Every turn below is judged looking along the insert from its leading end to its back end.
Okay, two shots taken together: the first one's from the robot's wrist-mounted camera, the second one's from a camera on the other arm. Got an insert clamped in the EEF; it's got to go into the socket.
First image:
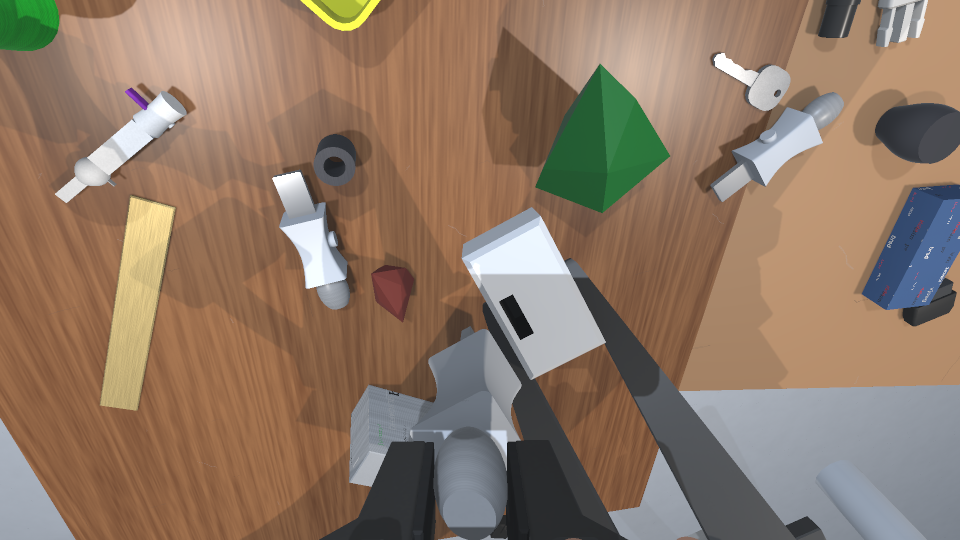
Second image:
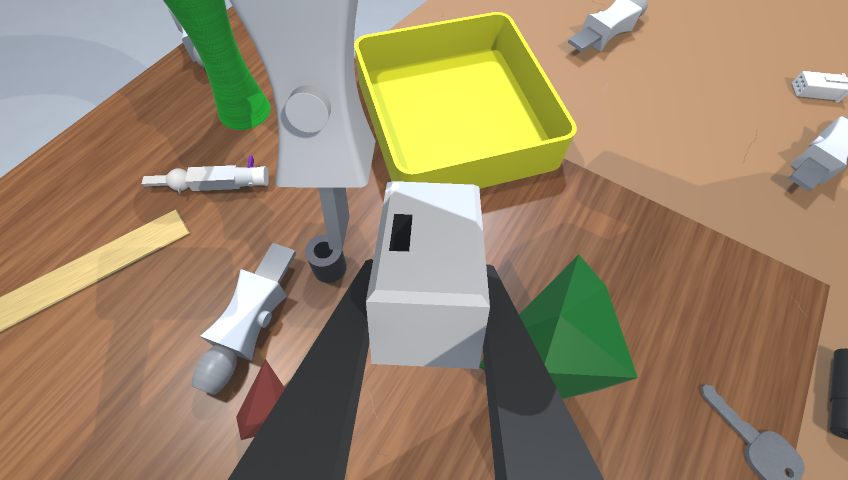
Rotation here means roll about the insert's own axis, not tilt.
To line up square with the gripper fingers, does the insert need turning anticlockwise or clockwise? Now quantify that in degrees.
30.4° anticlockwise
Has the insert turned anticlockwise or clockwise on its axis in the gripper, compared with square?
Clockwise
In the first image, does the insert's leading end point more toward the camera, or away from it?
Away
